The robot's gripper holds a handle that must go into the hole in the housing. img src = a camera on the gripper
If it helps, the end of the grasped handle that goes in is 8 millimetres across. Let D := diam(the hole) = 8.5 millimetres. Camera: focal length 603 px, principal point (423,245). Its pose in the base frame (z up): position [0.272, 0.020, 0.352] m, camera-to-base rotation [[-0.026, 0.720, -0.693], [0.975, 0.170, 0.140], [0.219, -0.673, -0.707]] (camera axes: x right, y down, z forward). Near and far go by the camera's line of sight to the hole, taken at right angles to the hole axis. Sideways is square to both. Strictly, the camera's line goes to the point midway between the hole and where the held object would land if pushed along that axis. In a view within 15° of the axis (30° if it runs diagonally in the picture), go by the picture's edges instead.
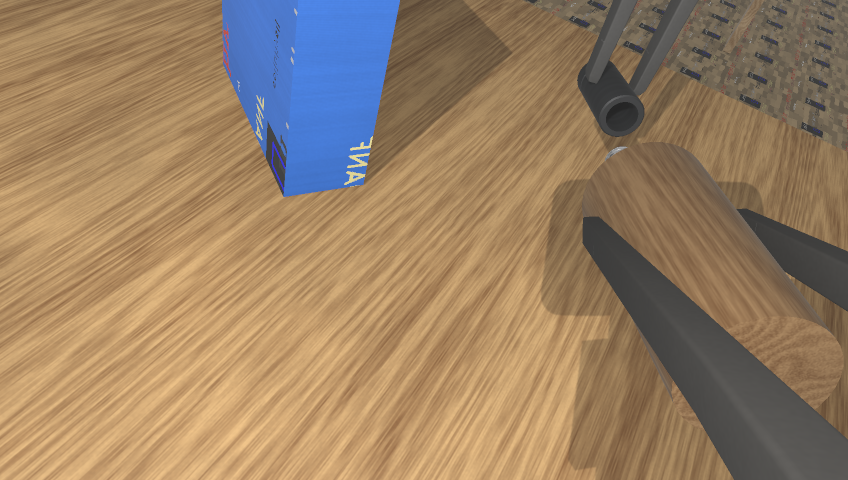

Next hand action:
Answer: Swing the handle's tail end 6° away from the viewer, pivoting on its tip. Move the handle 5.8 mm to the right. Then guide it straight in.
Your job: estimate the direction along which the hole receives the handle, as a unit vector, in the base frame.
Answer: [-0.99, 0.00, -0.16]
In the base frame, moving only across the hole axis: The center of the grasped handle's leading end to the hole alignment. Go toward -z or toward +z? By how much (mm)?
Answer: +z, 4.5 mm
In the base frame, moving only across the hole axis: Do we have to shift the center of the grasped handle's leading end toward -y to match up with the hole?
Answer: No
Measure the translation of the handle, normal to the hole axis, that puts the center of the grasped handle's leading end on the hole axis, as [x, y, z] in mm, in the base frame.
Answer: [-0.7, 3.5, 4.5]
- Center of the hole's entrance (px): (622,117)
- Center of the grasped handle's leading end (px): (620,160)
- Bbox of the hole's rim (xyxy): [605, 102, 638, 131]
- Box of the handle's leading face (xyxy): [604, 146, 635, 174]
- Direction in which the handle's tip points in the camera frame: [0.03, -0.52, 0.85]
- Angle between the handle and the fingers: 14°
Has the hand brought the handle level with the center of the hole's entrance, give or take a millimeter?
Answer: No
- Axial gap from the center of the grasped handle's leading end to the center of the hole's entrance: 17.1 mm
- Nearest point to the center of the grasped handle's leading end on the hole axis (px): (641,147)
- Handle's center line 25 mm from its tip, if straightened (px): (651,217)
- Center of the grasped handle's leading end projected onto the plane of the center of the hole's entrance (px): (602,129)
